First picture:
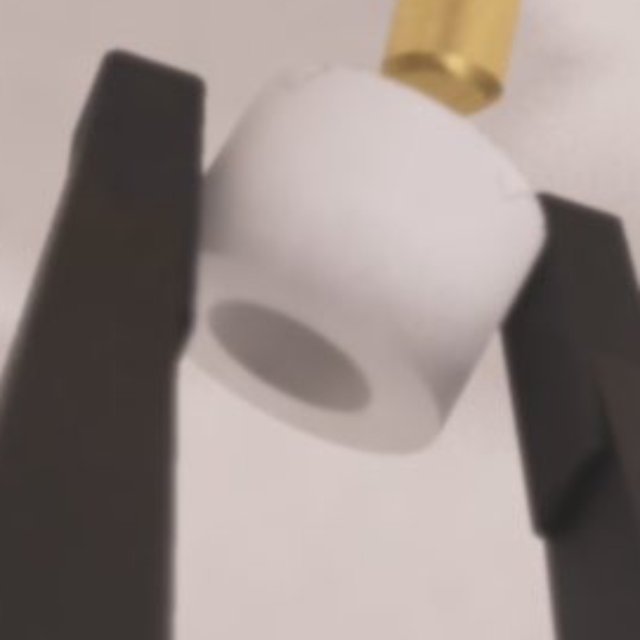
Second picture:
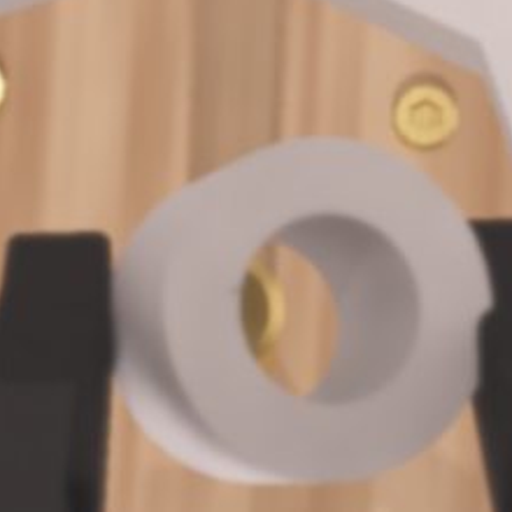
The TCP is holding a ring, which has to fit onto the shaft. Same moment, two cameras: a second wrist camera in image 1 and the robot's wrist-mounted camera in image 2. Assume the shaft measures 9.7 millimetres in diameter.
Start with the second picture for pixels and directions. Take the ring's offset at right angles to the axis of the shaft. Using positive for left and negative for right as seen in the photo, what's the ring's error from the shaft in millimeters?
-2.5 mm

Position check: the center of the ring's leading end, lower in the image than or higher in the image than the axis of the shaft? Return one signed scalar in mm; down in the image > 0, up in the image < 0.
2.0

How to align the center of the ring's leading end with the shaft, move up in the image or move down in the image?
up

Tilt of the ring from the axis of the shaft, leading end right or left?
left

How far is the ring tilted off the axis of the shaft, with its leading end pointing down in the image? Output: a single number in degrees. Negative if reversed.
0
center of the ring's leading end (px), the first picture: (398, 170)
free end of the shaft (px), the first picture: (438, 94)
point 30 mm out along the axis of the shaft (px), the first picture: (360, 462)
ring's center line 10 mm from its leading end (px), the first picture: (336, 275)
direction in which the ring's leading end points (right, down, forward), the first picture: [0.46, -0.77, 0.44]
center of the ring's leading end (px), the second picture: (256, 326)
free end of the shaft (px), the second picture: (224, 309)
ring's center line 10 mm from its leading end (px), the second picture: (297, 316)
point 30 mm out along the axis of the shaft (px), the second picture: (221, 269)
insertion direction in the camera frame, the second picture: [-0.01, 0.09, 1.00]
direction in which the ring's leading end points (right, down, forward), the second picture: [-0.30, 0.08, 0.95]
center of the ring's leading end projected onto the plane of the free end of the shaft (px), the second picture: (255, 334)
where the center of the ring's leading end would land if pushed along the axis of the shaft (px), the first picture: (419, 74)

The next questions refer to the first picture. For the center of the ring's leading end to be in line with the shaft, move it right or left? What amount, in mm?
1.8 mm right

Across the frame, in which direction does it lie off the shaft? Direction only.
left

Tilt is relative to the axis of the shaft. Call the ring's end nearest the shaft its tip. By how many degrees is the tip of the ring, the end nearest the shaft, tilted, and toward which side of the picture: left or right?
16° to the right
